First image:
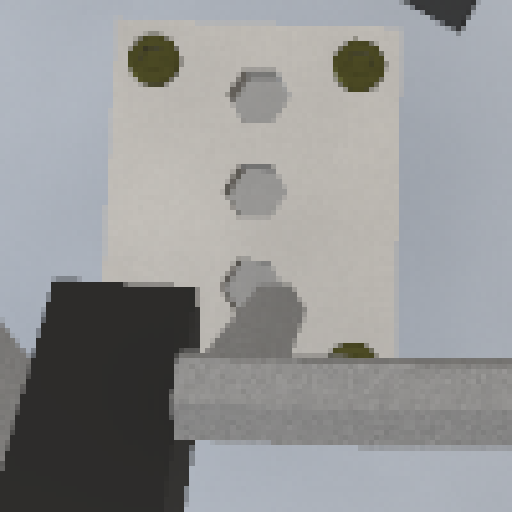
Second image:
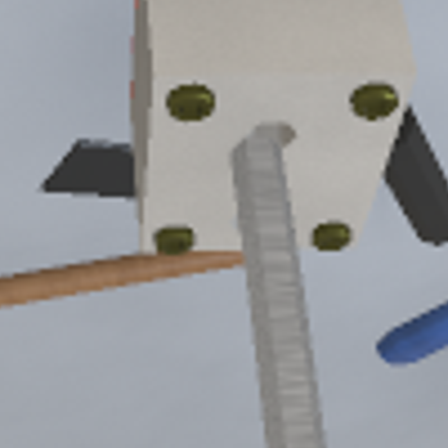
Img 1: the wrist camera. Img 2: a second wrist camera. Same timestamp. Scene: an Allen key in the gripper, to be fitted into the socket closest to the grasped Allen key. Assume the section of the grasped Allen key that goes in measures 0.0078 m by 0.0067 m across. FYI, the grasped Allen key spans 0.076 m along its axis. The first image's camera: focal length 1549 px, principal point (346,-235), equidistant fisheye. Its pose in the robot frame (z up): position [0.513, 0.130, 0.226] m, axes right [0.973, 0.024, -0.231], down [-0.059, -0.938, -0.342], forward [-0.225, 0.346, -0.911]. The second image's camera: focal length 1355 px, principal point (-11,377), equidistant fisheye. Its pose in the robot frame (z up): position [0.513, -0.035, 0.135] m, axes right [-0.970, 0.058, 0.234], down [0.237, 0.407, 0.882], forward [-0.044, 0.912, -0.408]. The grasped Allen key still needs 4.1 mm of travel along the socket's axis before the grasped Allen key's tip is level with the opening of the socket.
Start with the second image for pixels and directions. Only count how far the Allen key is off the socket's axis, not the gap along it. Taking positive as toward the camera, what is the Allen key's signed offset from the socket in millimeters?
+3.3 mm

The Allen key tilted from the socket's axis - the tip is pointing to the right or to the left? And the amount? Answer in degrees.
1.3 degrees left

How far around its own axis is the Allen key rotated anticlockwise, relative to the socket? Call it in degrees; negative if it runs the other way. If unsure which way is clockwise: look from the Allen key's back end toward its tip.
0.0

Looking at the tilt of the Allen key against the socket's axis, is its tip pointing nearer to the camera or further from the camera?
further

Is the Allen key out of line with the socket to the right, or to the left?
left

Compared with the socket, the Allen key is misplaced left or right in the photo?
Left
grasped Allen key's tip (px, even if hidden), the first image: (275,309)
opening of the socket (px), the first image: (252,287)
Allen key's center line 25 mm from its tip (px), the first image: (262,331)
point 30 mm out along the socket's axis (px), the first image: (234,282)
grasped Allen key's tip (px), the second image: (255,149)
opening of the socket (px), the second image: (271,136)
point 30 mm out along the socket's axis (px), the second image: (294,315)
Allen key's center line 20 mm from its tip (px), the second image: (271,261)
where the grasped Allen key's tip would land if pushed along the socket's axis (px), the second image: (252,126)
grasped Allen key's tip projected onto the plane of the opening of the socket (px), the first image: (276,309)
